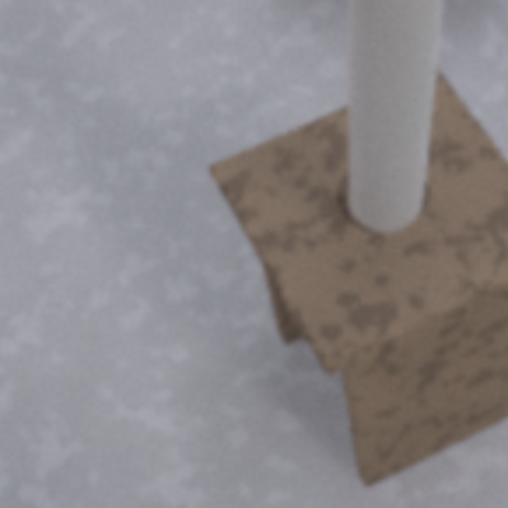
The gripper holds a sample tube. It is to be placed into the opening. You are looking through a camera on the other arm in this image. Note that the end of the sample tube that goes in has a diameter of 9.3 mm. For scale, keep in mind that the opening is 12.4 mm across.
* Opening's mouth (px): (382, 194)
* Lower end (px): (385, 203)
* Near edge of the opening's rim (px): (385, 231)
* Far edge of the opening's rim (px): (379, 158)
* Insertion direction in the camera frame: [0.06, 0.50, 0.86]
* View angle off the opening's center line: 37 degrees
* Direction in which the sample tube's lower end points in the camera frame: [-0.01, 0.41, 0.91]
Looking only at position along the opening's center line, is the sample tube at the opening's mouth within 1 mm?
No
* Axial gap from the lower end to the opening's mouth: 7.7 mm
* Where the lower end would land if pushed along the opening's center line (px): (388, 238)
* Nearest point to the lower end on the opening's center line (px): (379, 157)
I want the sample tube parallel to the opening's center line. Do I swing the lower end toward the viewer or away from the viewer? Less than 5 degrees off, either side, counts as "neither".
Toward
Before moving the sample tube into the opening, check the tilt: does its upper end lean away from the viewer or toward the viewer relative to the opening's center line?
Toward
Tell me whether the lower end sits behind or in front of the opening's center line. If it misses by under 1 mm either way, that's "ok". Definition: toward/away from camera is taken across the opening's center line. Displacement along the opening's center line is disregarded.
In front
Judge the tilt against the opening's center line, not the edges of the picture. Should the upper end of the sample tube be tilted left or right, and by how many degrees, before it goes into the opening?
Left, 4 degrees
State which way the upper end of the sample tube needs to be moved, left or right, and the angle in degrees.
Left, 4 degrees
